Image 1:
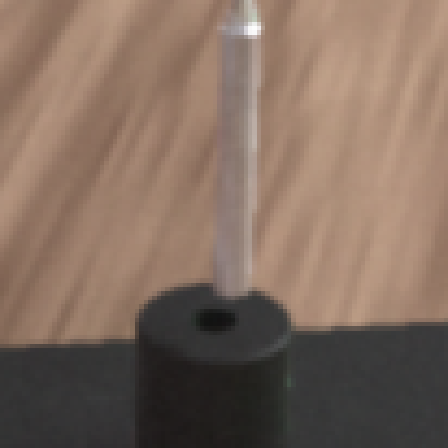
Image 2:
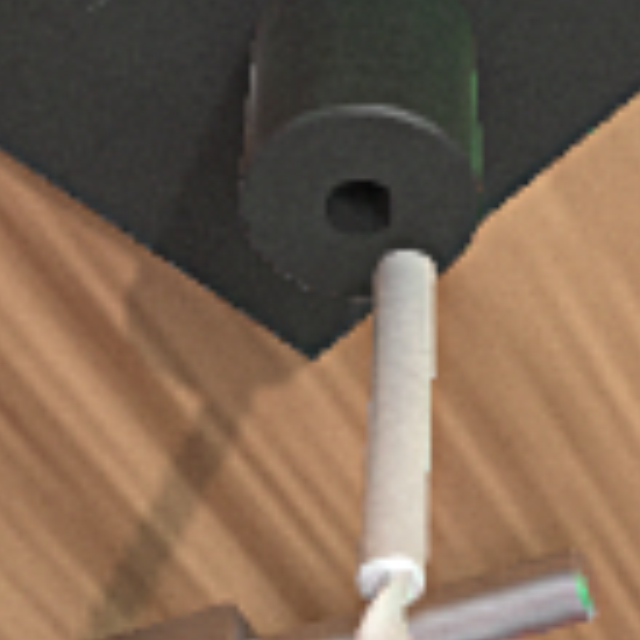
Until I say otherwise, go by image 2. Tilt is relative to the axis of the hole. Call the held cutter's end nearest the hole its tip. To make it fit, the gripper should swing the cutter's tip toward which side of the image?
Left
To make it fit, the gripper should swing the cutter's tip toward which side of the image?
Left
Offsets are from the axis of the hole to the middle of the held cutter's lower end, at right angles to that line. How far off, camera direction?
1.2 mm too far from the camera.
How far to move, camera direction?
1.2 mm toward the camera.
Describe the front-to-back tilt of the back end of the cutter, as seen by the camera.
Leaning toward the camera
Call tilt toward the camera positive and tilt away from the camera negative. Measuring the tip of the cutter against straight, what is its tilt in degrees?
-2°
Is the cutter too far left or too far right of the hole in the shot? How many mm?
Right, 3.1 mm
